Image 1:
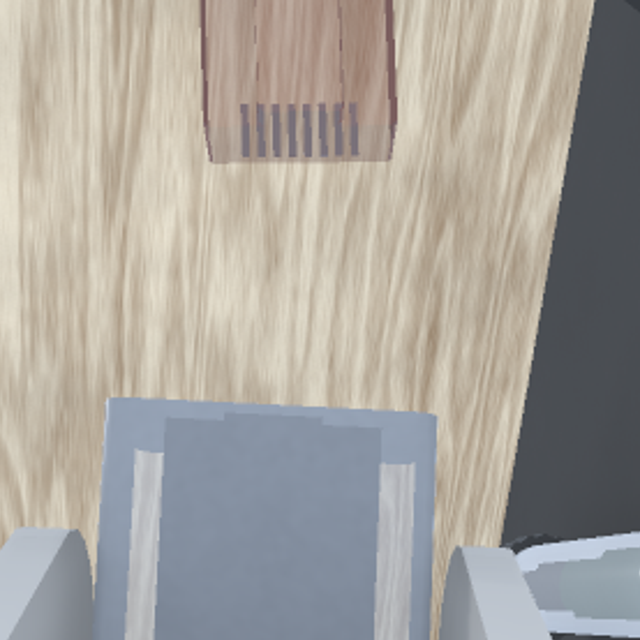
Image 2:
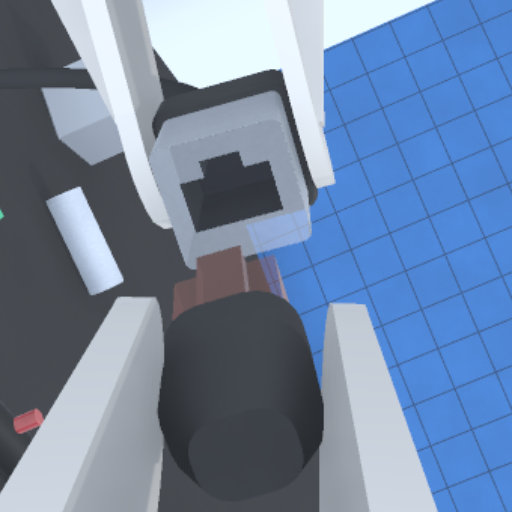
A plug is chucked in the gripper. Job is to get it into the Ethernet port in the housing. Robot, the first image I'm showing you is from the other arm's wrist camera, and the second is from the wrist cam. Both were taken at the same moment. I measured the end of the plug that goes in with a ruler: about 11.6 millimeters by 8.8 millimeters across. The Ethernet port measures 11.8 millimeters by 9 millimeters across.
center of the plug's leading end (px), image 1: [300, 144]
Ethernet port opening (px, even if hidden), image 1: [275, 434]
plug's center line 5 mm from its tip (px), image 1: [298, 67]
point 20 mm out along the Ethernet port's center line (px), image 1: [290, 97]
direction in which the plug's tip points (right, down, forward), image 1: [0.04, 0.99, -0.09]
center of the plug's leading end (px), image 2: [233, 294]
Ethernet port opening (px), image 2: [231, 196]
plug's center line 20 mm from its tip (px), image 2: [239, 376]
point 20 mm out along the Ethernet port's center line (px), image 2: [224, 254]
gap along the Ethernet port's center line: 0.0192 m
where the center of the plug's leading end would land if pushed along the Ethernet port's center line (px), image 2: [238, 234]
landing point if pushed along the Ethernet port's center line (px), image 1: [287, 450]
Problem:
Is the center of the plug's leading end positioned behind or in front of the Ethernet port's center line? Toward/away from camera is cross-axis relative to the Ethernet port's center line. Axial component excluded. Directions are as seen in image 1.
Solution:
behind
